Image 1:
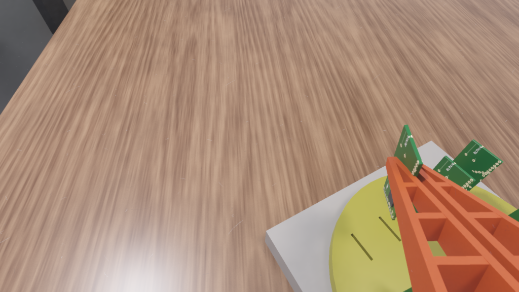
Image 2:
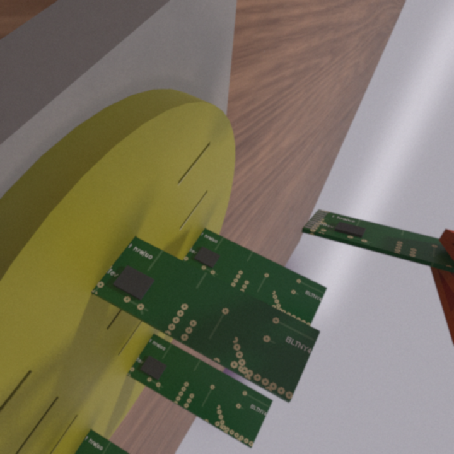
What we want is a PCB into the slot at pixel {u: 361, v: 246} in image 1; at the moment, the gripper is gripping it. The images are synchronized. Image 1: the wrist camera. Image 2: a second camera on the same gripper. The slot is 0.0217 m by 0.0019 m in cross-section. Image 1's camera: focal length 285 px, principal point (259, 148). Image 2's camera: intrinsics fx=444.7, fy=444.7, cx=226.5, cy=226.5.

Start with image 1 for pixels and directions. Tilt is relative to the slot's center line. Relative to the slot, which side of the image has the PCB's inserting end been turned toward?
Right
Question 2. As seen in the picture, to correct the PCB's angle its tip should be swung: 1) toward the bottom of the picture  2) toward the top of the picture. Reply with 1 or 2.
1
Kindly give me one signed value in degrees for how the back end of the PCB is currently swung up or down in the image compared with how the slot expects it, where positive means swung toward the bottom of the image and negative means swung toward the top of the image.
+4°
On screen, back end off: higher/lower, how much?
Lower, 4°
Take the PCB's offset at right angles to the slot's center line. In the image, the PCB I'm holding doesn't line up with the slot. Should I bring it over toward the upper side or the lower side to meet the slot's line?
lower
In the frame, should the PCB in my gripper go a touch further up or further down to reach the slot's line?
down
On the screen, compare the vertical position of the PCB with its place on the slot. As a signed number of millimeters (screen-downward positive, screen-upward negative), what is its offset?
-11.6 mm
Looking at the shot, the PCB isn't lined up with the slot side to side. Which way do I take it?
Left
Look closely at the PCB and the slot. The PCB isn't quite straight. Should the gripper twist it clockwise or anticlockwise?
anticlockwise
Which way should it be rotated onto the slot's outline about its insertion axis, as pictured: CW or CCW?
CCW
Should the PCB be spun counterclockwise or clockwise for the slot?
Counterclockwise
